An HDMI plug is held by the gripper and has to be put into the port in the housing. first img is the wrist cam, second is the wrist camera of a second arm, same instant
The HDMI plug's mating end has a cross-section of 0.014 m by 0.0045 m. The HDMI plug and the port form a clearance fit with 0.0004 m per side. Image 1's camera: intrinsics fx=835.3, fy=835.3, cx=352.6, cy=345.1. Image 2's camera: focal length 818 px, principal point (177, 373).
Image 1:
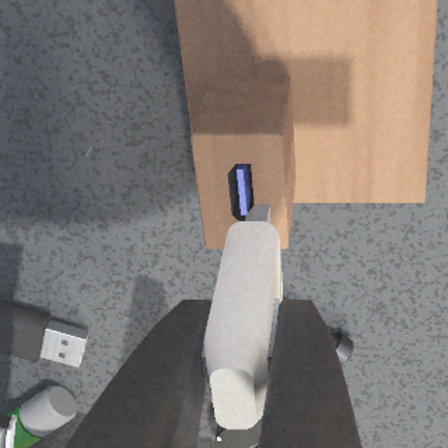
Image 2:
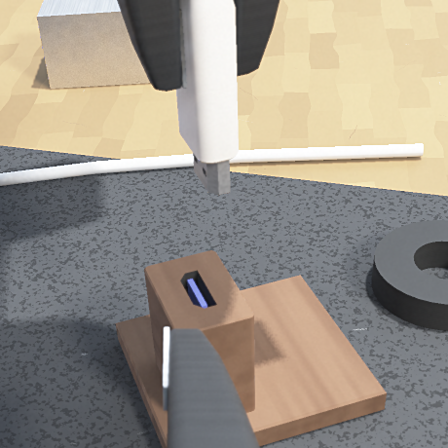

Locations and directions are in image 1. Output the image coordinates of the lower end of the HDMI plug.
(260, 236)
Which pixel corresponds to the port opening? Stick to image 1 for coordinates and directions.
(241, 194)
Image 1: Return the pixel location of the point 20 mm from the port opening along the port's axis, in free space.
(231, 244)
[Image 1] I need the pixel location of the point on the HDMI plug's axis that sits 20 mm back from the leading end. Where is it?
(250, 298)
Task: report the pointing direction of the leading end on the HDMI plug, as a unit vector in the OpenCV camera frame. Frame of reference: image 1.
[0.00, -0.63, 0.77]
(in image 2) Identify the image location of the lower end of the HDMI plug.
(210, 180)
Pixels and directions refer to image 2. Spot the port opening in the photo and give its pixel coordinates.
(196, 289)
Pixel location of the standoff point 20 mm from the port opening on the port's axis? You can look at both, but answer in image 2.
(191, 219)
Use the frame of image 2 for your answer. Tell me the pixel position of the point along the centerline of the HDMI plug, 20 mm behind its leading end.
(205, 95)
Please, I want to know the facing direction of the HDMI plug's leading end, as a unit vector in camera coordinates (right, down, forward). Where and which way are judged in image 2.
[0.08, 0.72, 0.69]
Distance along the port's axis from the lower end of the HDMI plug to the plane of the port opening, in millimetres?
25.5 mm
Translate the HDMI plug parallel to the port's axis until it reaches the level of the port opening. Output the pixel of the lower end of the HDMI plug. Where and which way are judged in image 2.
(215, 270)
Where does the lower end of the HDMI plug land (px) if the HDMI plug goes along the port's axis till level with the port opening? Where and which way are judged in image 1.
(270, 172)
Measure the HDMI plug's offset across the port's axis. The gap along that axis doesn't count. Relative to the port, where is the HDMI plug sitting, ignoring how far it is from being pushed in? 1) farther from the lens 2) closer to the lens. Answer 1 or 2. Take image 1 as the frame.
2
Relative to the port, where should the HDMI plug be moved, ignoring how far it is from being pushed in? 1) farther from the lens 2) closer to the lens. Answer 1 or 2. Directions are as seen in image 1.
1
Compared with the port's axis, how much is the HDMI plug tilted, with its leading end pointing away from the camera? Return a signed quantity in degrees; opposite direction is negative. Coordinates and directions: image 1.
0
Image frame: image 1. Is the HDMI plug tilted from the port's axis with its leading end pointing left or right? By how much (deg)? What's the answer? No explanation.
0°
